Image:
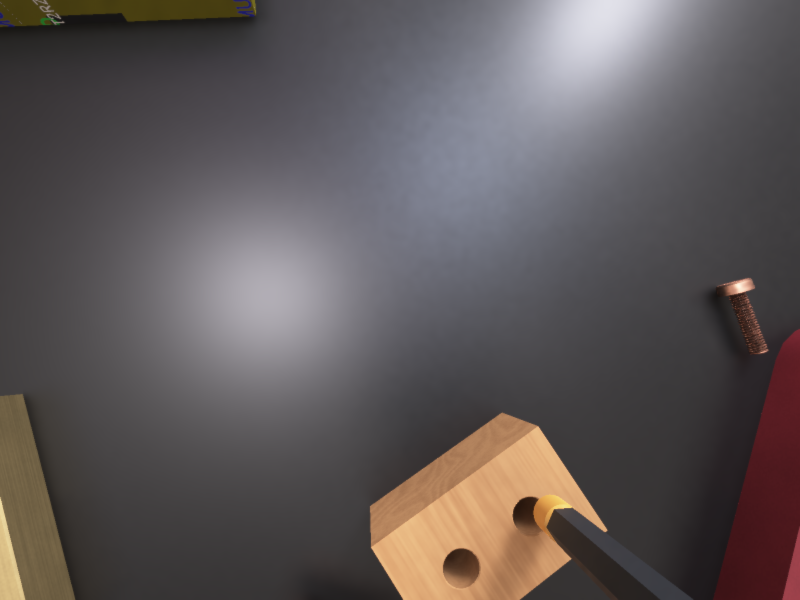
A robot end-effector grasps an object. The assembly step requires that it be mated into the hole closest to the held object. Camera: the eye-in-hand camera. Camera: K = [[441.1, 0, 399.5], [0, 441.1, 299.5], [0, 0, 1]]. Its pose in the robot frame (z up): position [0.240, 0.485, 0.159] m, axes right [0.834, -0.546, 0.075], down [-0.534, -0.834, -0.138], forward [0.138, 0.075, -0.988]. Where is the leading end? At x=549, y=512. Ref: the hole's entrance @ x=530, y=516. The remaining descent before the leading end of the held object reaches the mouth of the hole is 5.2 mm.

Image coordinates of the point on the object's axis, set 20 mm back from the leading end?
x=583, y=542
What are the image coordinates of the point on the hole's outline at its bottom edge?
x=531, y=535
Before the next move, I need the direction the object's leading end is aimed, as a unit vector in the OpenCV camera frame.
[-0.04, 0.14, 0.99]
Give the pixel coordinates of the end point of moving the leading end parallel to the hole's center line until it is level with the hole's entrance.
x=541, y=505
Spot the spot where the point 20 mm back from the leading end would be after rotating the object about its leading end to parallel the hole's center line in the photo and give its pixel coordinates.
x=586, y=542
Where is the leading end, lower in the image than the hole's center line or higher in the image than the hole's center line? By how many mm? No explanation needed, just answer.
3 mm higher
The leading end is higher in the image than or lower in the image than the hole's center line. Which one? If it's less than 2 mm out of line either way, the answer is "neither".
Higher
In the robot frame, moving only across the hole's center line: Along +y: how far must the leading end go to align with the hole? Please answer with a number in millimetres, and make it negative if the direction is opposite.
0
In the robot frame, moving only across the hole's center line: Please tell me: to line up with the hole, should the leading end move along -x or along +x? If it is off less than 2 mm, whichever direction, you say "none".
-x
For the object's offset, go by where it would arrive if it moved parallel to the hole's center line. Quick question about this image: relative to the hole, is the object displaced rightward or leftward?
It's displaced rightward.
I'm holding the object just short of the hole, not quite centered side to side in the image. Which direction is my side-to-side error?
Rightward.
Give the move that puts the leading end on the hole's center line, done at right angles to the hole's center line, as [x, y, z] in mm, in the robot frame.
[-4.2, -0.4, 0.0]
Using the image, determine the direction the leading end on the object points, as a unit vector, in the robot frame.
[0.03, -0.02, -1.00]
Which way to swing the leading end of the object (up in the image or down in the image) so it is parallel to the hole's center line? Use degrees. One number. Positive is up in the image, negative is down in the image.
0.2
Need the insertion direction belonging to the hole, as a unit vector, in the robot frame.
[0.00, 0.00, -1.00]
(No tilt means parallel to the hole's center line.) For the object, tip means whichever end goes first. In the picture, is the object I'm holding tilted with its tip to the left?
No
